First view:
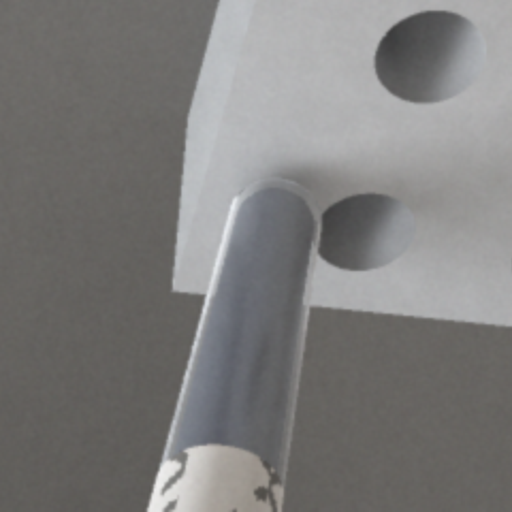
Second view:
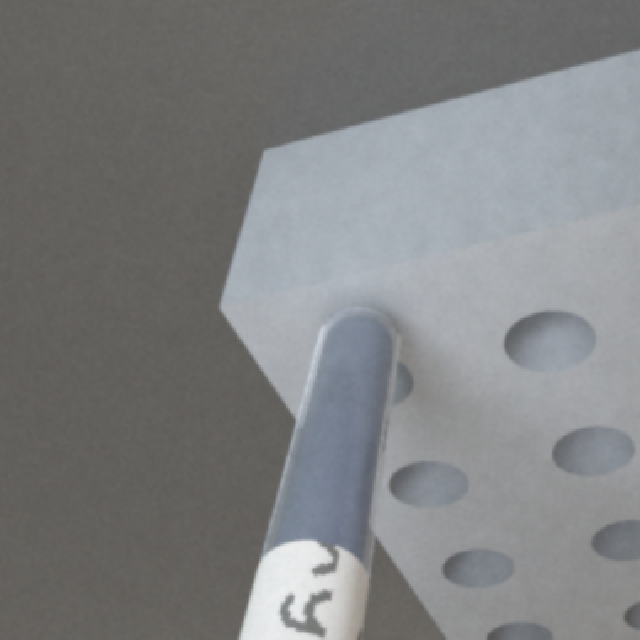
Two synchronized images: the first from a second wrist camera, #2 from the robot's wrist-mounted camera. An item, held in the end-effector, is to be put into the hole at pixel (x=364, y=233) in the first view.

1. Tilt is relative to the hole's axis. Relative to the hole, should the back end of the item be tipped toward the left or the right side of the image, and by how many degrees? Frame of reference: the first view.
Toward the right side, 9 degrees
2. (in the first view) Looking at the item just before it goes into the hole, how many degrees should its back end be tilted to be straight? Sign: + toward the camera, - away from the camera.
-4°
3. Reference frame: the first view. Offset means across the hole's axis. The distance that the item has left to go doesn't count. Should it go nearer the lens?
No
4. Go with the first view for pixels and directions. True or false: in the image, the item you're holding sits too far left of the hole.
True
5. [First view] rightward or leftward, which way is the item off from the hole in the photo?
leftward
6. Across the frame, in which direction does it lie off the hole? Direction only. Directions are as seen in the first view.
left
